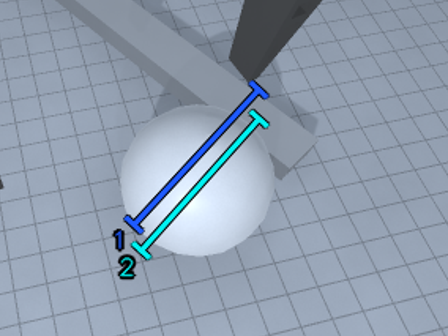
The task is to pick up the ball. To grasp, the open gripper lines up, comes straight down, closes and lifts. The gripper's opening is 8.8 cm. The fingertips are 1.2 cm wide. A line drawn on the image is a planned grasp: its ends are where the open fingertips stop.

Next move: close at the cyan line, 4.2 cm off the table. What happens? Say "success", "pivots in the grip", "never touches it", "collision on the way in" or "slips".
success
